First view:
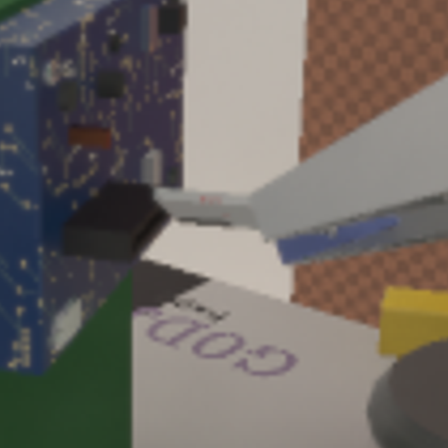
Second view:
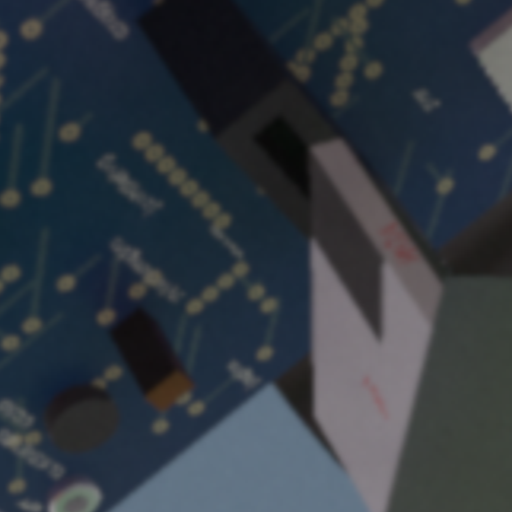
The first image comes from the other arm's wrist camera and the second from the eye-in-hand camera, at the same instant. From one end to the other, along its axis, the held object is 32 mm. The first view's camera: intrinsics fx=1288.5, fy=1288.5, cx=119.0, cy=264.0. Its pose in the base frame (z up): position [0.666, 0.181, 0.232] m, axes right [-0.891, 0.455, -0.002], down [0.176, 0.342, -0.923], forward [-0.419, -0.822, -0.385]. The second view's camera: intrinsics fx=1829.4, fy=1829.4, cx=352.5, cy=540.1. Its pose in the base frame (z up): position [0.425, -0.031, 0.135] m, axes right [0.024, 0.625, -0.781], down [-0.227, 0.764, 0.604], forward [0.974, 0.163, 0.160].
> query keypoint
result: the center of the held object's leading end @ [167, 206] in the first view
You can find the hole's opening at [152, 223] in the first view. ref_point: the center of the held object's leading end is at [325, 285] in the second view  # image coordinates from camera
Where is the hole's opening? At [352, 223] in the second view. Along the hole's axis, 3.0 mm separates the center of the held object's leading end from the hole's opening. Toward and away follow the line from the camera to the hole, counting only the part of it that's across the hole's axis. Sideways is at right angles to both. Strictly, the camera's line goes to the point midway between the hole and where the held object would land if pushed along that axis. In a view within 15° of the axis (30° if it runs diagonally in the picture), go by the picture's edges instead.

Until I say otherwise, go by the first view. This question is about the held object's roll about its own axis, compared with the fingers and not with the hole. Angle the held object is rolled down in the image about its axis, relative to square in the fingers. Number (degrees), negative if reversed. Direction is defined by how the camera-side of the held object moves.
0

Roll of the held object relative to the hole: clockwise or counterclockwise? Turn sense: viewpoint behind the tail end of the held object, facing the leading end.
Clockwise

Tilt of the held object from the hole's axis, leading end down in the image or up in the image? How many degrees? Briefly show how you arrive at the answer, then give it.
Leading end at [167, 206]
10 mm back along its center line: [217, 210]
If it were straight, that would be at [217, 212]
The difference has a component of 1.7 px up in the image
At about 5.2 px/mm, that's 1.7 / 5.2 = 0.3 mm
Its tail end leans asin(0.3 / 10) = 2° that way, so its leading end points down in the image
Answer: Down, 2°

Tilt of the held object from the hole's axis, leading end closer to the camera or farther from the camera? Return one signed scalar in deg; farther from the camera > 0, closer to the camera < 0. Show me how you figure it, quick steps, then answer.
If it were straight, the held object would be seen about 75° from end-on
It's seen about 77° from end-on
Its tail end leans 77 - 75 = 2° farther from the camera, so its leading end points closer to the camera
Answer: -2

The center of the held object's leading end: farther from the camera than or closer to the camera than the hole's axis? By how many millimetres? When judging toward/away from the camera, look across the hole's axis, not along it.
Closer, 1.3 mm

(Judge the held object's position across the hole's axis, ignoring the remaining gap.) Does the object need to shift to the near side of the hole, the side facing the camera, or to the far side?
far

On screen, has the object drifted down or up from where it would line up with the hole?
Up

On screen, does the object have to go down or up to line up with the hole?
Down
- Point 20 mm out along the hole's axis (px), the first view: [252, 235]
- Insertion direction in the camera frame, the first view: [-0.95, -0.12, 0.29]
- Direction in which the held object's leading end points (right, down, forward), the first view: [-0.96, -0.09, 0.26]
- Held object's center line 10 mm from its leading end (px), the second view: [385, 380]
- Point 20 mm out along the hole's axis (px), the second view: [489, 417]
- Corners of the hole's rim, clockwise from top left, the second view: [250, 137], [280, 113], [440, 297], [414, 318]
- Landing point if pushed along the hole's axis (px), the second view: [307, 258]
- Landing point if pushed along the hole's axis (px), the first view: [152, 204]

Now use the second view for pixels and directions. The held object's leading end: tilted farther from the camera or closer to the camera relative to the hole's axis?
Farther
